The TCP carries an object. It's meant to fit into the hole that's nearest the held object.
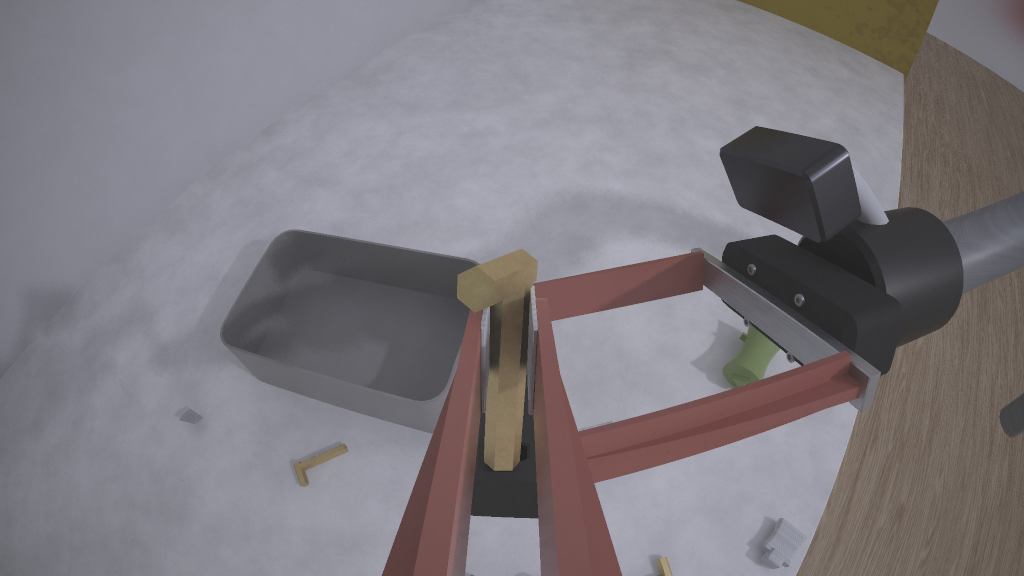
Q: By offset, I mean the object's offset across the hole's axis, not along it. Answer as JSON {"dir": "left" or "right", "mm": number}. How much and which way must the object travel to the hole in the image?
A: {"dir": "right", "mm": 2.3}
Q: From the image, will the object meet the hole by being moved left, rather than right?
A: No
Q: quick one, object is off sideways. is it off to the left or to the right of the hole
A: to the left
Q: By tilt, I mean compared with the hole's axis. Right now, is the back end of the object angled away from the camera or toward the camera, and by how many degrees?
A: Away from the camera, 9 degrees
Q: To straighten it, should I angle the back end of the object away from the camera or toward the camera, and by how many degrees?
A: Toward the camera, 9 degrees
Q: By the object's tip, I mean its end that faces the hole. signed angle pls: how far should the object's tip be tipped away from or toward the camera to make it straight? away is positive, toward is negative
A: +9°
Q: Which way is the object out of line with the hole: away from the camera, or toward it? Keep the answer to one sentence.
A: It is out of line toward the camera.
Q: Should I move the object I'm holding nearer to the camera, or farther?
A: I should move it farther.
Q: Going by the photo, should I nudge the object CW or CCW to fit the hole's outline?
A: Nudge it 24° CCW.
